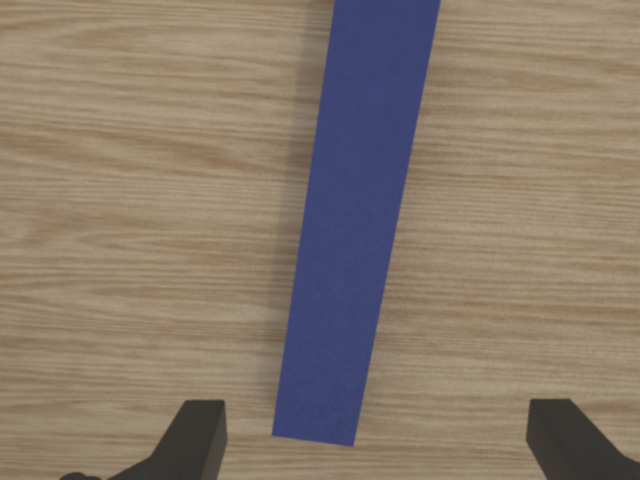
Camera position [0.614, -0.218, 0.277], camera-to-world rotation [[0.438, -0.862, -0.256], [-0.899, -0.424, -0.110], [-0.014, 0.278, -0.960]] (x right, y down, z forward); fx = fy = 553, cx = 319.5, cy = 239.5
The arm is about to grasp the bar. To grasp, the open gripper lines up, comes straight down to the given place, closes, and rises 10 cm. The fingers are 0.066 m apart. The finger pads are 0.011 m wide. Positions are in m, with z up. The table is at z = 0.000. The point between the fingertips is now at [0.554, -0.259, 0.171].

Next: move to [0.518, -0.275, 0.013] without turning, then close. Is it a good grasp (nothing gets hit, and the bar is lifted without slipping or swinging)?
Yes

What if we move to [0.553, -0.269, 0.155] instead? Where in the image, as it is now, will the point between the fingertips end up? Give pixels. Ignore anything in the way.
[403, 402]

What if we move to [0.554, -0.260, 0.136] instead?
[368, 348]

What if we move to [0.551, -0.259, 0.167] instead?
[368, 422]

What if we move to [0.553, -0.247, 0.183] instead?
[324, 436]

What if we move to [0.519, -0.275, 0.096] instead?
[352, 390]
